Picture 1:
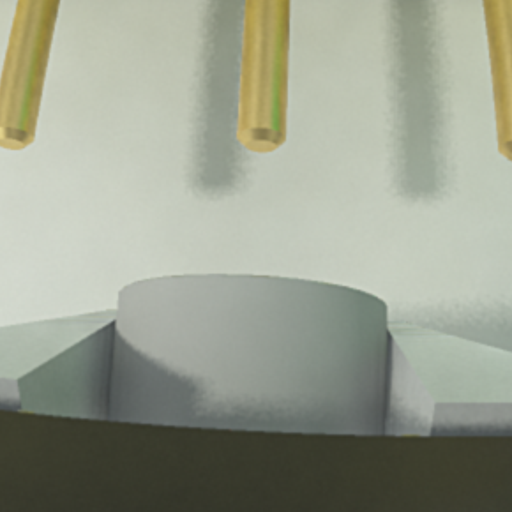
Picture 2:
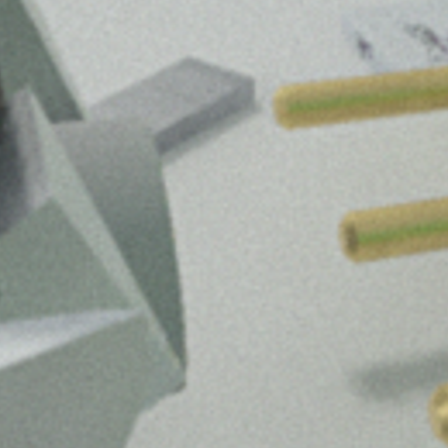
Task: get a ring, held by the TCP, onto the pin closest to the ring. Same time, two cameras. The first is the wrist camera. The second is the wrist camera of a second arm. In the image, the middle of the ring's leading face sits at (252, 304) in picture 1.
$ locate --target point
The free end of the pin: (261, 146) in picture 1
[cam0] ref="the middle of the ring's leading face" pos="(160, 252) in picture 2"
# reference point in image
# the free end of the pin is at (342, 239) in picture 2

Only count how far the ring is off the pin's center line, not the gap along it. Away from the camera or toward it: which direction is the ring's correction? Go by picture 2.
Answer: Away from the camera.
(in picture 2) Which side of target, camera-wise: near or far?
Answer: Near.
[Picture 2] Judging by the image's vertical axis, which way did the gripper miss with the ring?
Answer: Up
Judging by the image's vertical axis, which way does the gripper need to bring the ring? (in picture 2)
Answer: Down
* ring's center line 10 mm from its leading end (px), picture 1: (249, 371)
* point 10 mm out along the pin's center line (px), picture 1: (258, 205)
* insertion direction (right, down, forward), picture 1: [0.06, -0.96, 0.27]
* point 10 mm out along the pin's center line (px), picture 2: (275, 249)
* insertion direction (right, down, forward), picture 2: [0.92, -0.13, 0.36]
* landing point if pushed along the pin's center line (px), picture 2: (342, 225)
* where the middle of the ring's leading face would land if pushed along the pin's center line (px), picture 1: (261, 139)
